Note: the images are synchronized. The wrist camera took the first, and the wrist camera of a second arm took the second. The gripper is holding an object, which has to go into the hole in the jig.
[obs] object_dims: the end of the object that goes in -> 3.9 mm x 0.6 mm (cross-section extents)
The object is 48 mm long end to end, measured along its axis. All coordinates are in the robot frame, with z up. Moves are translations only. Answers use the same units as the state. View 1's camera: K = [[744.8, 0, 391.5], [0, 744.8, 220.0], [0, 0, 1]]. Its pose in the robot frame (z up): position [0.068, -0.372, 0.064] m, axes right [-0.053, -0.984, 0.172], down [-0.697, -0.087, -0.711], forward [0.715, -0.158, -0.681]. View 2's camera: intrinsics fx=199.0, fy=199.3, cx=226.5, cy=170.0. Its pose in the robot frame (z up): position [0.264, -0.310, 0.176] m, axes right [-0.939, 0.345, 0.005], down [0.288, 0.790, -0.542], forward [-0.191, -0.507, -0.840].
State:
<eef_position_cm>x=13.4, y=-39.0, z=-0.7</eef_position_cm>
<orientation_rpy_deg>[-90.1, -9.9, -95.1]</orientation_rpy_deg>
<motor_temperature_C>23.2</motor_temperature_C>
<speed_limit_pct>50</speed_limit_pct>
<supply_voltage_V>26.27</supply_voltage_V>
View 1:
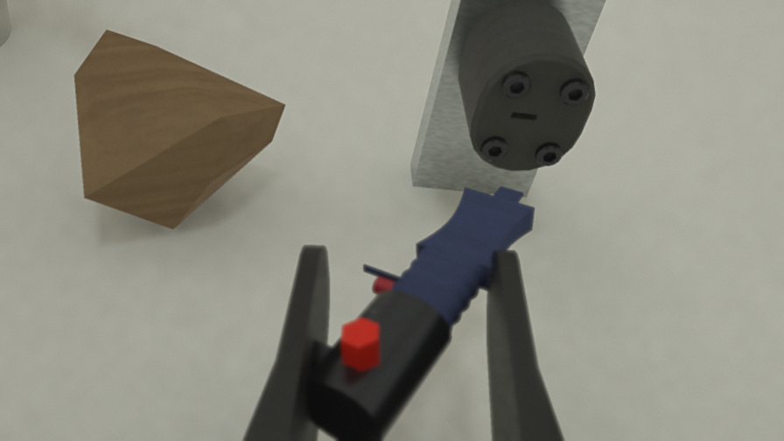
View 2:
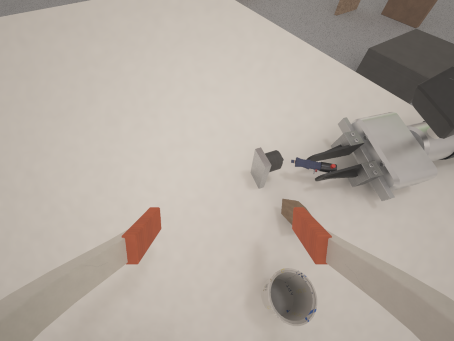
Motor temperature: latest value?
23.2 C
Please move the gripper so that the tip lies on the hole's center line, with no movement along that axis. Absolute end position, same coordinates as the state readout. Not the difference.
x=13.4, y=-39.4, z=-0.4
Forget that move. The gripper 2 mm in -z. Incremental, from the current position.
x=0.0, y=0.0, z=-0.2
